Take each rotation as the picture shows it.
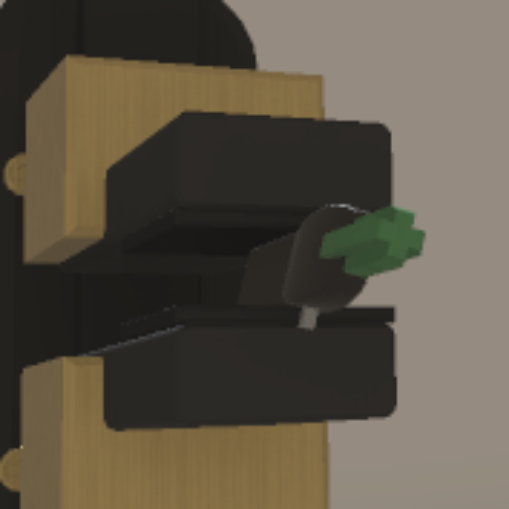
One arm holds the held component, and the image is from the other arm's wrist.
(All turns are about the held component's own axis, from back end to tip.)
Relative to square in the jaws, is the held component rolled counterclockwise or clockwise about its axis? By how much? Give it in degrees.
14° clockwise
